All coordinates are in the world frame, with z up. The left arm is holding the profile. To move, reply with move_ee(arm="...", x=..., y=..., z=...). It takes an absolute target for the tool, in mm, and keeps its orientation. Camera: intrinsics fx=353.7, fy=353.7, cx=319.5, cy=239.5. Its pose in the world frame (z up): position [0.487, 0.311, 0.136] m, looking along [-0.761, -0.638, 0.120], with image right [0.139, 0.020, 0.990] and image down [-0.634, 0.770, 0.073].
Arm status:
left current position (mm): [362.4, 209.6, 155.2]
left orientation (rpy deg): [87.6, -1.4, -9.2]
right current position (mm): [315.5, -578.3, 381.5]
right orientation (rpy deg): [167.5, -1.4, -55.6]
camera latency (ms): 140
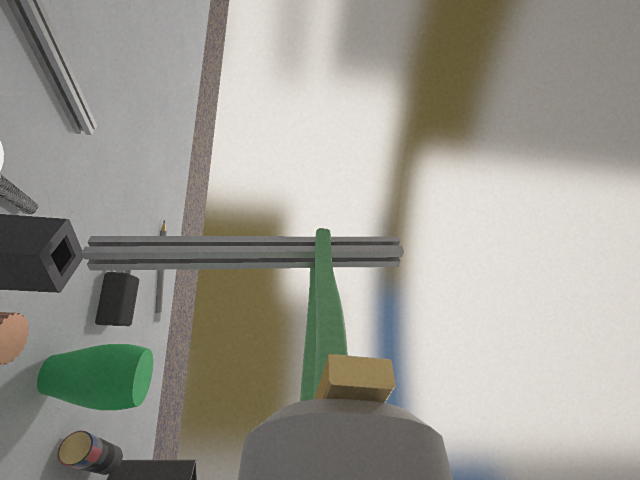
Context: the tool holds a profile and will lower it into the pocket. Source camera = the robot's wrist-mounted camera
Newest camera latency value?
140 ms
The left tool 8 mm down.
move_ee(arm="left", x=362.4, y=209.6, z=147.2)
